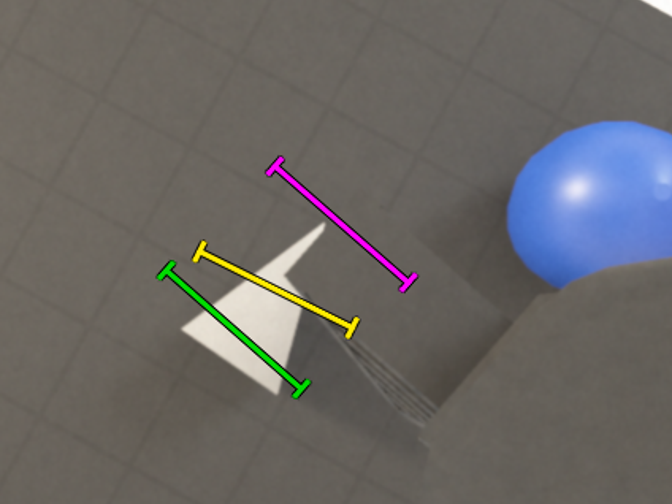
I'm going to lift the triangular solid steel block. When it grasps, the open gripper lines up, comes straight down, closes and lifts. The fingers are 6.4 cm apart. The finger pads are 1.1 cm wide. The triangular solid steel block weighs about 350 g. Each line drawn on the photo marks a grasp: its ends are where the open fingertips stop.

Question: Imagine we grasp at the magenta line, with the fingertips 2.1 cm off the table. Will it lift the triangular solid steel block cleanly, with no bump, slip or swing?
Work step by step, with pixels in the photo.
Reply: Open fingertips: (274, 166) and (408, 282)
Way in: clear.
Between the pads: nothing. They close 0.3 cm to the side of it.
Answer: No
